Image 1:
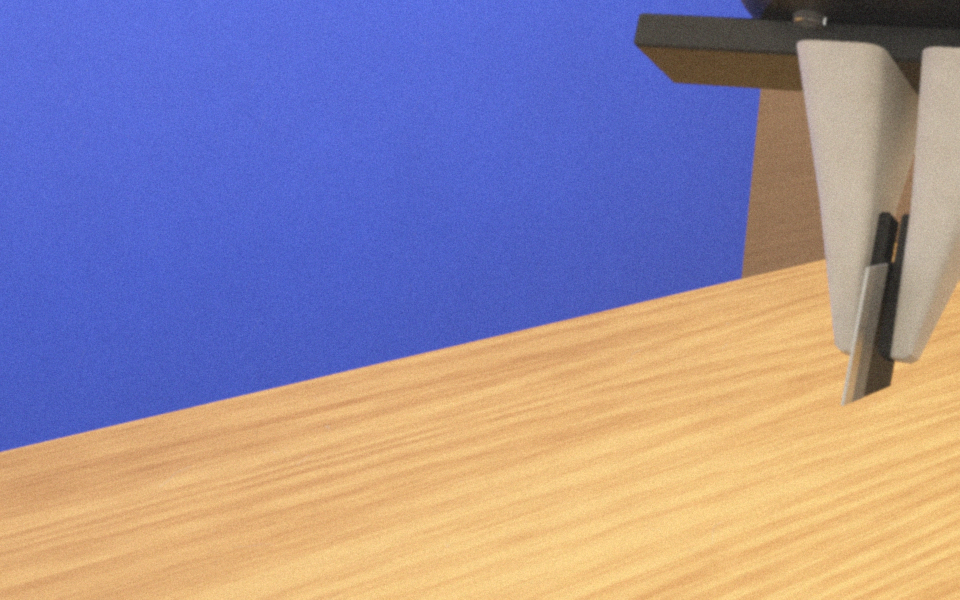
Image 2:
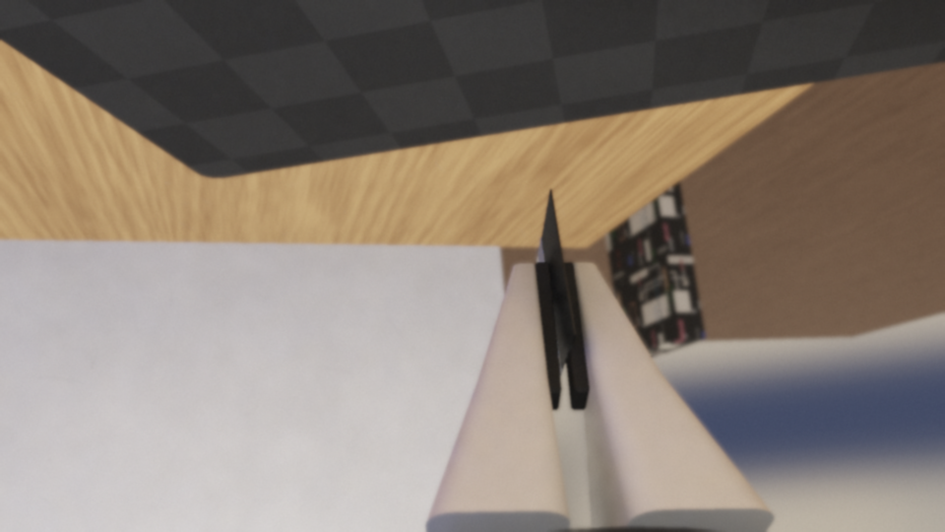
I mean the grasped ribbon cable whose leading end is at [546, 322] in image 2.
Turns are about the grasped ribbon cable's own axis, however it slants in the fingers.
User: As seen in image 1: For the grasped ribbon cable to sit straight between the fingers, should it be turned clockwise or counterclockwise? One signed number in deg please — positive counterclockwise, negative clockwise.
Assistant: 5
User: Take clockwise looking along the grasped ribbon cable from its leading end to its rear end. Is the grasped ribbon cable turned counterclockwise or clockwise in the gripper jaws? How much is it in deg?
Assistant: 5 degrees clockwise
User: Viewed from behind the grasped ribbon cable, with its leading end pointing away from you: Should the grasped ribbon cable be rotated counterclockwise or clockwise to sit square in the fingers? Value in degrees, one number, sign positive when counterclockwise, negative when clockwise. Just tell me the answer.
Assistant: -5
